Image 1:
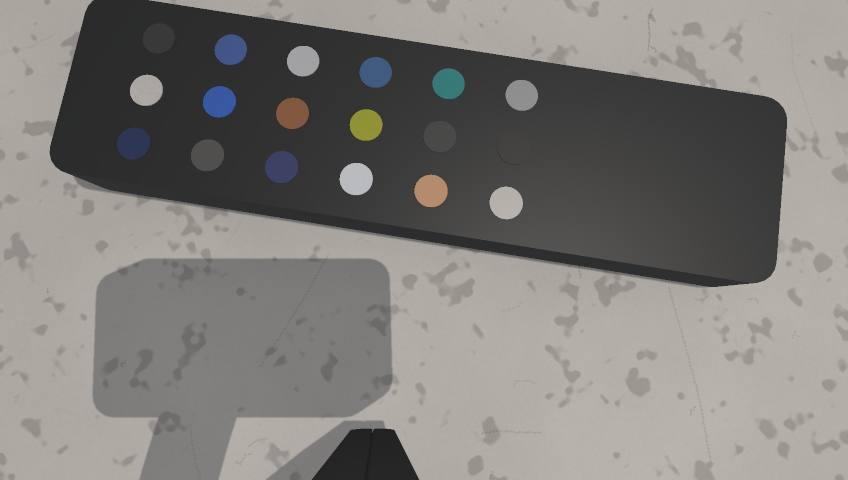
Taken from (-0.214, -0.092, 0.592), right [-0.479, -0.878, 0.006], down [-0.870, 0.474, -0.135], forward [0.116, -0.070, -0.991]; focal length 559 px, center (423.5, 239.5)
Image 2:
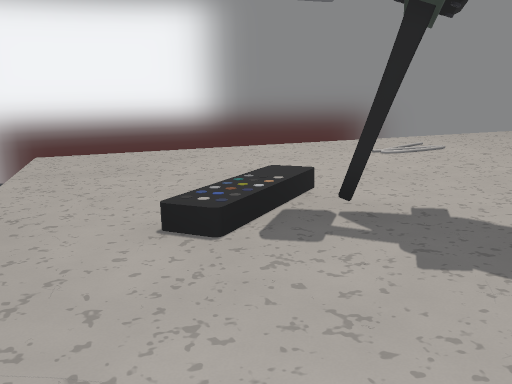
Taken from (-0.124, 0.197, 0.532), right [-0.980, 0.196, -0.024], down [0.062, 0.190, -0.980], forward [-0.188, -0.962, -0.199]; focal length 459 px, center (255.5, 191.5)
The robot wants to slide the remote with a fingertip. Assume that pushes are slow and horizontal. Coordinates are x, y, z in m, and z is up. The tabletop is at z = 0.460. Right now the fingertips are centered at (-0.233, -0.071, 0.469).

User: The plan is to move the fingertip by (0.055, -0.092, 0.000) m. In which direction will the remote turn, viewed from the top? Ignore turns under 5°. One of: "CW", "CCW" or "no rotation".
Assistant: CCW

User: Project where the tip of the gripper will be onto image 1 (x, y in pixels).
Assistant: (612, 32)

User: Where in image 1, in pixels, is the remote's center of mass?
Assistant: (421, 145)

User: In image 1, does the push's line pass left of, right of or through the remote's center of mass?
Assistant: Right of it

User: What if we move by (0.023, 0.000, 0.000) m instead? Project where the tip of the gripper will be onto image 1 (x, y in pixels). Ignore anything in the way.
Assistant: (323, 345)

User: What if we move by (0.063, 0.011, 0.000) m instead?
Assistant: (195, 210)

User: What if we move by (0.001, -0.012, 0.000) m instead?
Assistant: (420, 411)

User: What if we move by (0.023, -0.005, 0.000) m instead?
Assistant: (343, 335)
